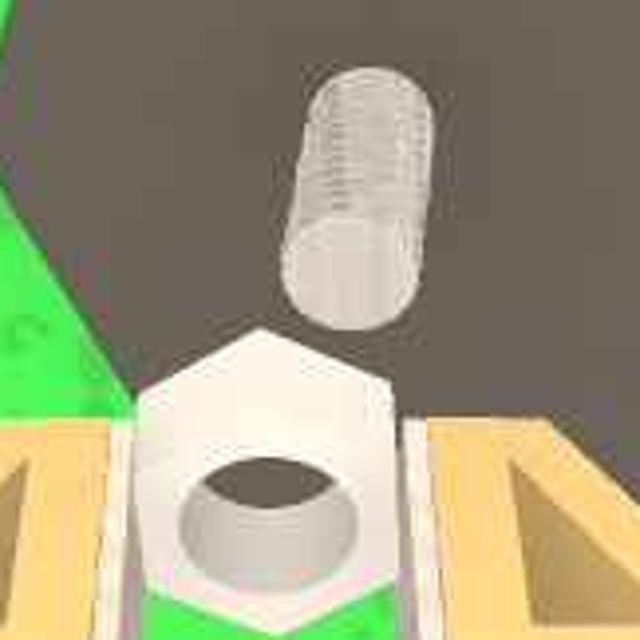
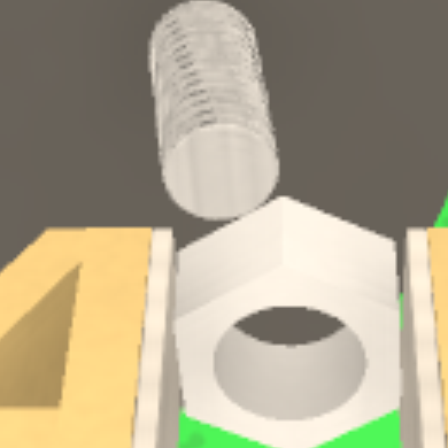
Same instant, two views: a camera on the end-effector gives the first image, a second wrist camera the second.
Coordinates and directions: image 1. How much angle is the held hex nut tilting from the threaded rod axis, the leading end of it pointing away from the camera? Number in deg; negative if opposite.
+2
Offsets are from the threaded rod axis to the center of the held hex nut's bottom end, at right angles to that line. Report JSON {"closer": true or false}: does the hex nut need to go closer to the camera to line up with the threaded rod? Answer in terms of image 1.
{"closer": true}
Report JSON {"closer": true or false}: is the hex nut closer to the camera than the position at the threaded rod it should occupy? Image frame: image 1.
{"closer": false}
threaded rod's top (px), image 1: [348, 276]
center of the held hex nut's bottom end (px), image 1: [268, 442]
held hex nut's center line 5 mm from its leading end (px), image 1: [268, 526]
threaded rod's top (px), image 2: [221, 174]
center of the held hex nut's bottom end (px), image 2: [289, 290]
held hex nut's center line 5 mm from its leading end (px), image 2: [289, 363]
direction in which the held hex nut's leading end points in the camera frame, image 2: [0.00, -0.69, 0.73]
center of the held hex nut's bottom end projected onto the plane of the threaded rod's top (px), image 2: [265, 160]
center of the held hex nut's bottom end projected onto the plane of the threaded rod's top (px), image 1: [296, 286]
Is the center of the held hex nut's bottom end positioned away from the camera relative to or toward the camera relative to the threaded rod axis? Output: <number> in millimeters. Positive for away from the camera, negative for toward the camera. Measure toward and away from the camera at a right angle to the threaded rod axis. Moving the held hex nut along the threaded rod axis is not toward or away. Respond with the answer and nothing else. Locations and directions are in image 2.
-0.4
